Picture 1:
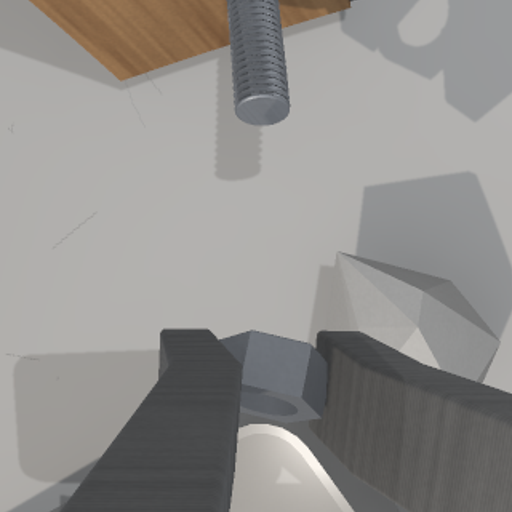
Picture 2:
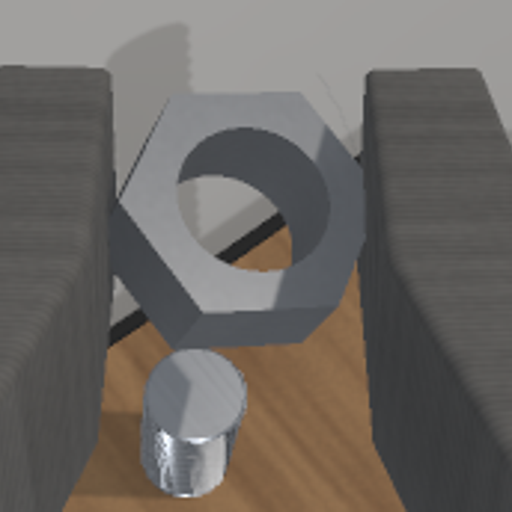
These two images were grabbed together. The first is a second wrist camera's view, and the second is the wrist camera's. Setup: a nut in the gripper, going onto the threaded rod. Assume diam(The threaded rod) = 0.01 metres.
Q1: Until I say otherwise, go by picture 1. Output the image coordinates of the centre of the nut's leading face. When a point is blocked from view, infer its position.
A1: (275, 352)
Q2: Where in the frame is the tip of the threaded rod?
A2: (262, 112)
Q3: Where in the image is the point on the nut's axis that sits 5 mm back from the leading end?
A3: (268, 382)
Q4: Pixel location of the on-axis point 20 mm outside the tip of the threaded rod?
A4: (269, 213)
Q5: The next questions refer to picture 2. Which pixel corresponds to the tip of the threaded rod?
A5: (195, 393)
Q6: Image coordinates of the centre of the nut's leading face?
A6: (220, 243)
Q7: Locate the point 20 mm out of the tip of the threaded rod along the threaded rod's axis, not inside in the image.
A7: (205, 337)
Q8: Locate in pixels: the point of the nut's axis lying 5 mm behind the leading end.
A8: (239, 217)
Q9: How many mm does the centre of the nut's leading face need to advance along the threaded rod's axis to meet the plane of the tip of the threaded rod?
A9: 44.0 mm
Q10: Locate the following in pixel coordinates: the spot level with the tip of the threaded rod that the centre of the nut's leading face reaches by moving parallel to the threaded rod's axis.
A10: (195, 391)
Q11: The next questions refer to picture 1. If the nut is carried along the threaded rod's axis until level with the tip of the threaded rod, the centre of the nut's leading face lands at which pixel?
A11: (262, 112)
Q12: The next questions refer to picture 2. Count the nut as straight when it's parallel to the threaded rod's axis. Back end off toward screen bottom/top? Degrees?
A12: Toward screen top, 3°
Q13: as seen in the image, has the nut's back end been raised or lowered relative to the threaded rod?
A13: it's been raised.
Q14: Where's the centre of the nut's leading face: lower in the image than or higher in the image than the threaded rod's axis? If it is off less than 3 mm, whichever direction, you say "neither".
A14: neither
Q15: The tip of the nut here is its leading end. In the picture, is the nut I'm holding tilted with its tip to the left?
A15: Yes
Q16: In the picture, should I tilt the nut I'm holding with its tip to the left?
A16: No
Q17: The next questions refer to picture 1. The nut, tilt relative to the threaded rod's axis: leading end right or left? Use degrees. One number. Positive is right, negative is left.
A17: 13
